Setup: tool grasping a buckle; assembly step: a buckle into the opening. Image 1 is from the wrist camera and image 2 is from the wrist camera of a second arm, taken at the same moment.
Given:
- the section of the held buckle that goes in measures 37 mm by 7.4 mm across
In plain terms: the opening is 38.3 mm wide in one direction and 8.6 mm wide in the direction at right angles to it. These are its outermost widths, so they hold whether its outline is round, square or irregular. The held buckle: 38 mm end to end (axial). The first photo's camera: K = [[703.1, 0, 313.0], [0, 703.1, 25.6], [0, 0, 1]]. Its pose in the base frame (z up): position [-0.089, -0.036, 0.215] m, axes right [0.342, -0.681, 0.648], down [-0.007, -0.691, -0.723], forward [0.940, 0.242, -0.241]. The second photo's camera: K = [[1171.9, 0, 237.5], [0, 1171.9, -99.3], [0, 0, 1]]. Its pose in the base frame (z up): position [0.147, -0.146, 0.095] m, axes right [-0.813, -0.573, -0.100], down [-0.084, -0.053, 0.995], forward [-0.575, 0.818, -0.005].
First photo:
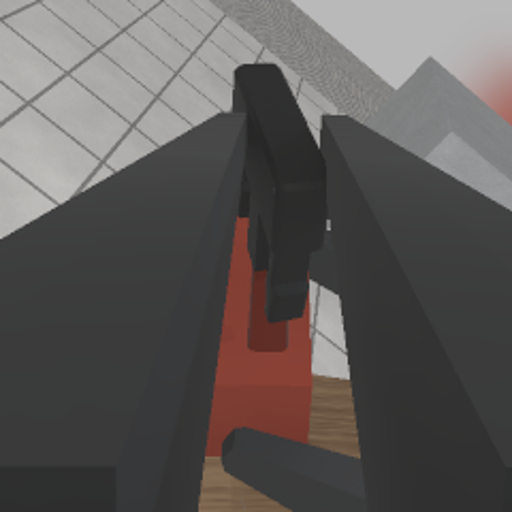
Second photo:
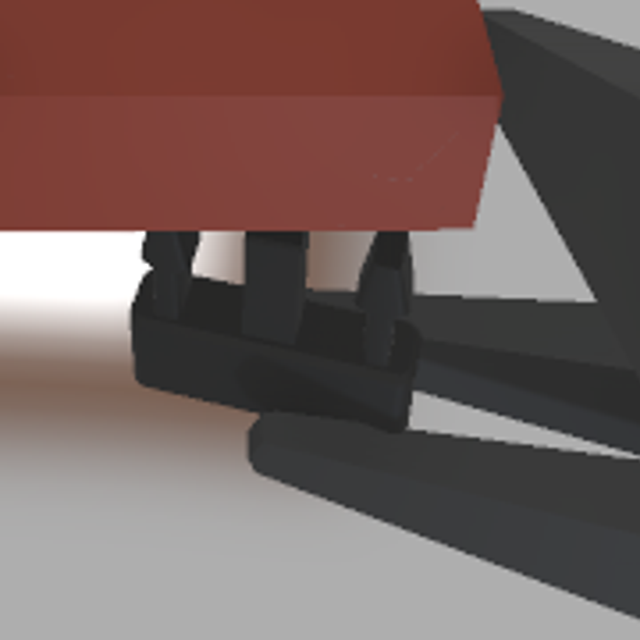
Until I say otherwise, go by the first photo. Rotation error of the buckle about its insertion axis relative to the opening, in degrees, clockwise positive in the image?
-15.2

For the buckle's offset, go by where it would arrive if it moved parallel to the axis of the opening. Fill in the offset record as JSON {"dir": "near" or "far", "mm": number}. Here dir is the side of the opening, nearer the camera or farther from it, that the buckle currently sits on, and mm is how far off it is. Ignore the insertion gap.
{"dir": "near", "mm": 4}

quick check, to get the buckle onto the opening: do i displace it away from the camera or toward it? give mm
away from the camera, 4 mm

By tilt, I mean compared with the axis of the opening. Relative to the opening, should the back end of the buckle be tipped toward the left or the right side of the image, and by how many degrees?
Toward the left side, 2.2 degrees

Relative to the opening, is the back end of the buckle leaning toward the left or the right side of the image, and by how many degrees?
Toward the right side, 2.2 degrees

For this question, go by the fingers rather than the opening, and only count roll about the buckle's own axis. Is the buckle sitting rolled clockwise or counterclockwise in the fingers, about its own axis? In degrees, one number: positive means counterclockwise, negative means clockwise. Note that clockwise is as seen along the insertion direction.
15.2
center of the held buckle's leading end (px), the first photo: (266, 257)
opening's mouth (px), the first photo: (269, 279)
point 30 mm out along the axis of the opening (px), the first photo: (273, 176)
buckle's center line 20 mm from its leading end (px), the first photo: (272, 186)
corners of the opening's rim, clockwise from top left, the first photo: (254, 220), (288, 221), (288, 351), (246, 351)
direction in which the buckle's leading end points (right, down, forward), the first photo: [-0.09, 0.88, 0.46]
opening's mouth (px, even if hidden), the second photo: (245, 170)
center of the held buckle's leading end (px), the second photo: (277, 221)
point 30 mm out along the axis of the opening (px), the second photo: (241, 310)
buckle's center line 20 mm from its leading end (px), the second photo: (274, 314)
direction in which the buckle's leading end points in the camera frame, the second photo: [0.00, -0.81, -0.58]
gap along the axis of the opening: 11 mm
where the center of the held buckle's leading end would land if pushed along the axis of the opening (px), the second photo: (281, 164)
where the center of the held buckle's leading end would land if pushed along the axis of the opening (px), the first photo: (265, 294)

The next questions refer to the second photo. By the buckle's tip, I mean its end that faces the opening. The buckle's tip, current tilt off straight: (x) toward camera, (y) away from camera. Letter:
y

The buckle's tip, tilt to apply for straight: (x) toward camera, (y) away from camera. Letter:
x

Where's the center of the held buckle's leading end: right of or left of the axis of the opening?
right

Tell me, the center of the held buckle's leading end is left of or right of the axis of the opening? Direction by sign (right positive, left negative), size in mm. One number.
4
